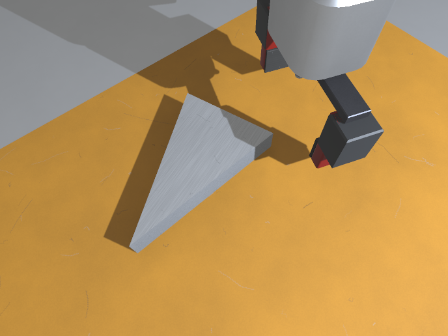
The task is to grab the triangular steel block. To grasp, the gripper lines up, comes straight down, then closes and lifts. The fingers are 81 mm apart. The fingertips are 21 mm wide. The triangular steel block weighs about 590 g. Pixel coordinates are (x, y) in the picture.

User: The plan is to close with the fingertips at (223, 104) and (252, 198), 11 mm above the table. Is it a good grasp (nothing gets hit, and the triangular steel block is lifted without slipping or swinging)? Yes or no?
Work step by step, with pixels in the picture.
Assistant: Way in: clear.
The fingers overlap it by 6 mm from their tips.
They meet a corner or a slope.
That's too steep for friction to hold.
Answer: No
